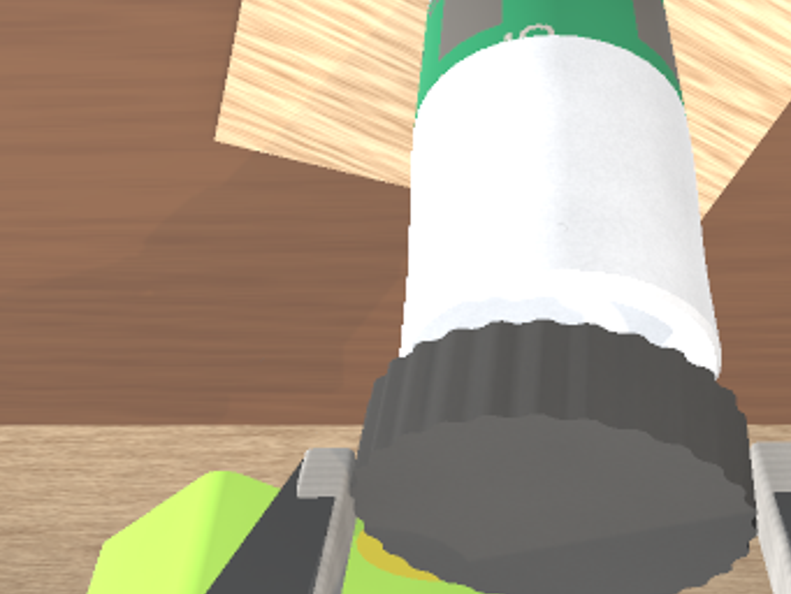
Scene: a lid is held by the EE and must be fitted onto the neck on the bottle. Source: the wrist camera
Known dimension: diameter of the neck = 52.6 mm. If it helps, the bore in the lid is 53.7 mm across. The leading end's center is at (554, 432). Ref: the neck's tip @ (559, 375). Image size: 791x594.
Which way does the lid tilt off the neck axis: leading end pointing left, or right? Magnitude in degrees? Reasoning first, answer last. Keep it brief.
Leading end at (554, 432)
10 mm back along its center line: (551, 494)
If it were straight, that would be at (556, 494)
The difference has a component of 5.3 px left
At about 6.76 px/mm, that's 5.3 / 6.76 = 0.8 mm
Its tail end leans asin(0.8 / 10) = 5° that way, so its leading end points right
So: right, 5 degrees

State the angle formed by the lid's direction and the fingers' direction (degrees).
17 degrees

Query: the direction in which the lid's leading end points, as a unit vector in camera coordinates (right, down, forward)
[0.09, -0.66, 0.74]

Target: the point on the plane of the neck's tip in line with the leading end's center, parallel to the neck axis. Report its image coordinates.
(552, 376)
